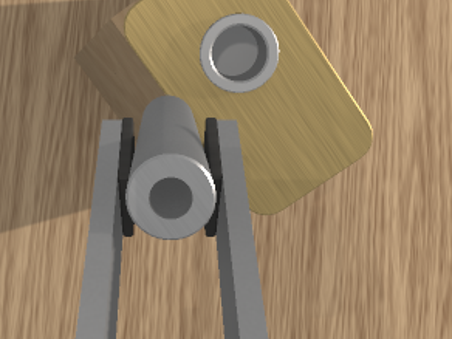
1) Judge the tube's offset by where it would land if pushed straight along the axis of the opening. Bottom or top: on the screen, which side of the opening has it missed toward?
bottom
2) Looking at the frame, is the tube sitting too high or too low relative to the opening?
Too low
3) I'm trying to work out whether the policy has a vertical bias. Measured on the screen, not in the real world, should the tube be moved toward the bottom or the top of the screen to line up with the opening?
Top
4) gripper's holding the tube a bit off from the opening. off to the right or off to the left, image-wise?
to the left
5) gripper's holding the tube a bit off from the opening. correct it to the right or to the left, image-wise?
to the right
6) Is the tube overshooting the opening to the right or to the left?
left
